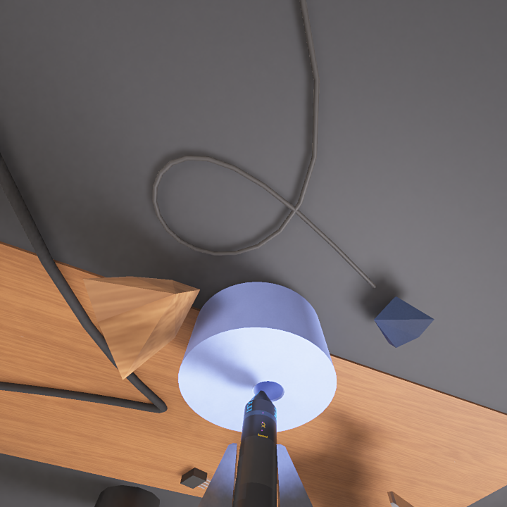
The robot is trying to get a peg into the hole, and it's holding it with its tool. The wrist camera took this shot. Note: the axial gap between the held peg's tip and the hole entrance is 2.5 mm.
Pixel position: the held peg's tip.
(261, 393)
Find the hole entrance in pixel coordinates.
(268, 391)
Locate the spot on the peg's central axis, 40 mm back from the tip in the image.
(255, 498)
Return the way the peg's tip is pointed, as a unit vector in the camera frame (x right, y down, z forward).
[0.08, -0.37, 0.92]
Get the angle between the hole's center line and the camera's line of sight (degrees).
55 degrees
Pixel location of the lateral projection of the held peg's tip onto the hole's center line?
(268, 396)
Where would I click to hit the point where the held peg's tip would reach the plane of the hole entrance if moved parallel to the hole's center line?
(261, 388)
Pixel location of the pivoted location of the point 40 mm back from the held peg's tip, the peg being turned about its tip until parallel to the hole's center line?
(262, 502)
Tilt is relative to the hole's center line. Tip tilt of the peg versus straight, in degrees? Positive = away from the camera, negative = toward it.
+4°
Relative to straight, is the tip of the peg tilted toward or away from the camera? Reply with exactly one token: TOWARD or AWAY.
AWAY
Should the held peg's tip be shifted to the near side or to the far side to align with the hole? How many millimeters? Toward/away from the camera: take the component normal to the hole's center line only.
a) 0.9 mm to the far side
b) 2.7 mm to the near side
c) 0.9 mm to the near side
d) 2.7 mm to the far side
d
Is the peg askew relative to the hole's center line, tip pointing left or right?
Right
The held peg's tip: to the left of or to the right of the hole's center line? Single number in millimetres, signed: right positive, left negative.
-3.3
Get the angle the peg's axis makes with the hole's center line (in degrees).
5 degrees
